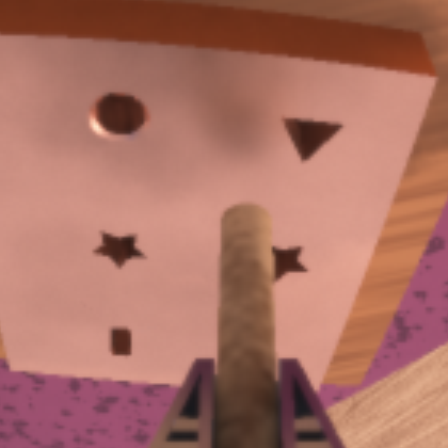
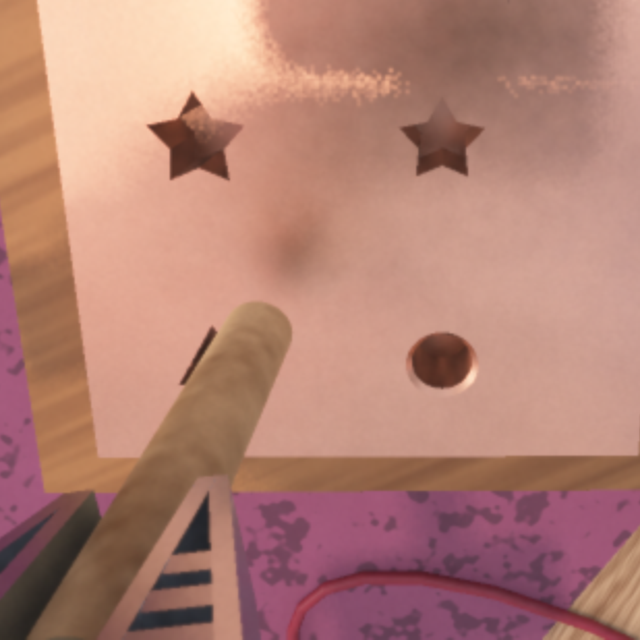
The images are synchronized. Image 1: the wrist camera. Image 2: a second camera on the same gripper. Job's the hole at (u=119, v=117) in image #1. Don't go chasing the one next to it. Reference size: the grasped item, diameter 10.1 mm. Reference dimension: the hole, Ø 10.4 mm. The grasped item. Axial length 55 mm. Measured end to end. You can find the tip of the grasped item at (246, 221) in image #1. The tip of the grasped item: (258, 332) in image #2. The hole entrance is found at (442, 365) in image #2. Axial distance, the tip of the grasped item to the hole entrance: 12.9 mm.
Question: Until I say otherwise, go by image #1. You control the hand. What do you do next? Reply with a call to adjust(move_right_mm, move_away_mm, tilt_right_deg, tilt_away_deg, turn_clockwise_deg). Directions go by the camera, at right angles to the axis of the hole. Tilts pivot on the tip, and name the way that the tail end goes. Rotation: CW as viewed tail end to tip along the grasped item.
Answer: adjust(-27.3, -13.0, 0, 0, 0)
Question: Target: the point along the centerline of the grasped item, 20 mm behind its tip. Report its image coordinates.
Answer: (246, 299)
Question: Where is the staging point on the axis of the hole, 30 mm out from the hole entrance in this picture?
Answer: (97, 225)
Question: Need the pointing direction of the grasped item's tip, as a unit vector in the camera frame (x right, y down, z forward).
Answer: [0.00, -0.75, 0.66]
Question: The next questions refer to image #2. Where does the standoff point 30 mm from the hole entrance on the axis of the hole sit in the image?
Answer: (439, 487)
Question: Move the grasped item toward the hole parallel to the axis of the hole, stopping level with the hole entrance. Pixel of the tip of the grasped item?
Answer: (278, 294)
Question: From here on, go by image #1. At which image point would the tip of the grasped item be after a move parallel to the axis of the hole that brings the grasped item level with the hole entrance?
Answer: (246, 177)
